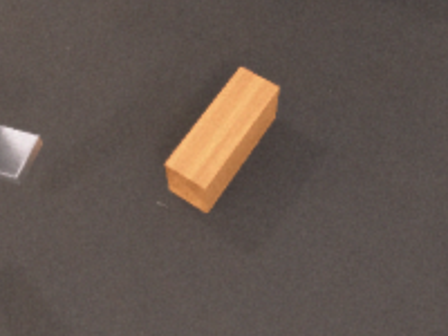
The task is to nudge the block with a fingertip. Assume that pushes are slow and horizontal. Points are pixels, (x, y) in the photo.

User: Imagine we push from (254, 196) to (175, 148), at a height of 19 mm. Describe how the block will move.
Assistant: It slides, and turns clockwise by about 50° (seen from above).

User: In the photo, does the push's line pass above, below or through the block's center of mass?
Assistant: Below it

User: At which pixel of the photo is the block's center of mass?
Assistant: (224, 139)
